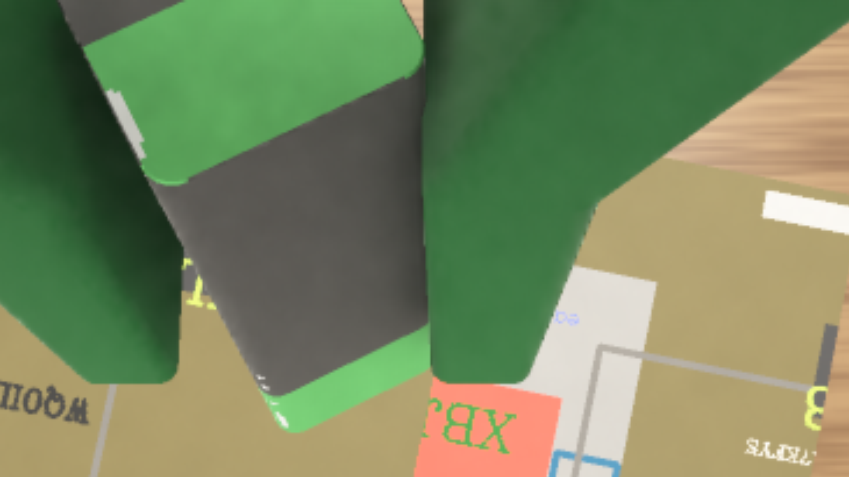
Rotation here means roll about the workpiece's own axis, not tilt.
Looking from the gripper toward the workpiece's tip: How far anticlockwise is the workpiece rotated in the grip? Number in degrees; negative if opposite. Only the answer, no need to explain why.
27
